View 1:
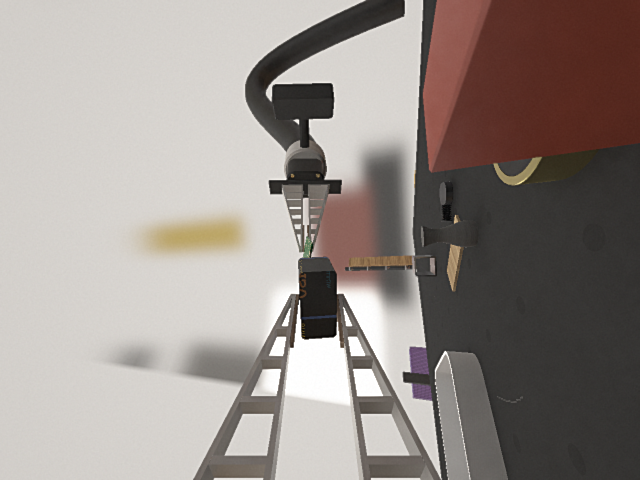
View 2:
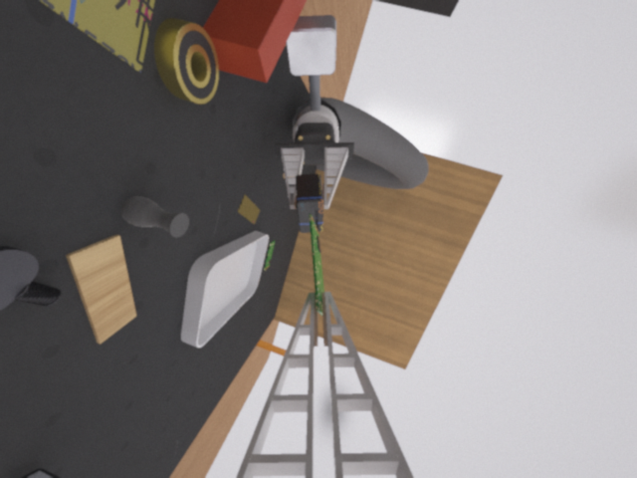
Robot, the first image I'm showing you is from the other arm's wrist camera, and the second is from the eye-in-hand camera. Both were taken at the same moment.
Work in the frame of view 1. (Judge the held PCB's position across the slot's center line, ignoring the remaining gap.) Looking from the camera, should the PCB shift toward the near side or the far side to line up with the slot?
Far side

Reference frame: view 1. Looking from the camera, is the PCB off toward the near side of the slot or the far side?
Near side

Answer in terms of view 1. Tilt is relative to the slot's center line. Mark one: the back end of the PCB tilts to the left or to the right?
left

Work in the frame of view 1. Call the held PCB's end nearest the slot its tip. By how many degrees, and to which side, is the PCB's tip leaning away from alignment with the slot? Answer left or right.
2 degrees, right

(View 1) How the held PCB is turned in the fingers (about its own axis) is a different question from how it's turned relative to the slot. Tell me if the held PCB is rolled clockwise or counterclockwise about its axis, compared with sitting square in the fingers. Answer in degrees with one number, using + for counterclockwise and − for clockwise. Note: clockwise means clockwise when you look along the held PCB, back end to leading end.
+11

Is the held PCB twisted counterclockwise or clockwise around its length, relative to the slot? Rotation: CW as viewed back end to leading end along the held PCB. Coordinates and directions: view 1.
counterclockwise

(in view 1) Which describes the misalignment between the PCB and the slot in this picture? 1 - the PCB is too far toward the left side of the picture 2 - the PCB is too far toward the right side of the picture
2

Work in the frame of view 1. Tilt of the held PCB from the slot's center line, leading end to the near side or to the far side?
near side
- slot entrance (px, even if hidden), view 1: (307, 290)
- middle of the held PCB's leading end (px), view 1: (309, 260)
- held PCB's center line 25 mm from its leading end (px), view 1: (307, 255)
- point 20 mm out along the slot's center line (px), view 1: (306, 280)
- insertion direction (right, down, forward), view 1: [0.09, 0.21, -0.97]
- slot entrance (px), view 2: (316, 221)
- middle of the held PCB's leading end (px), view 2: (313, 223)
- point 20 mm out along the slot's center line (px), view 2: (318, 240)
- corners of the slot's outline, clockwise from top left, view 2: (315, 210), (317, 210), (318, 230), (315, 230)
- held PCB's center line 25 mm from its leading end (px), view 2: (316, 253)
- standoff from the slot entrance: 16.0 mm
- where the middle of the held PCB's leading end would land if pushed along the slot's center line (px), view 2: (312, 207)
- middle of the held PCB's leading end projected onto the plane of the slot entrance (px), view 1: (310, 267)
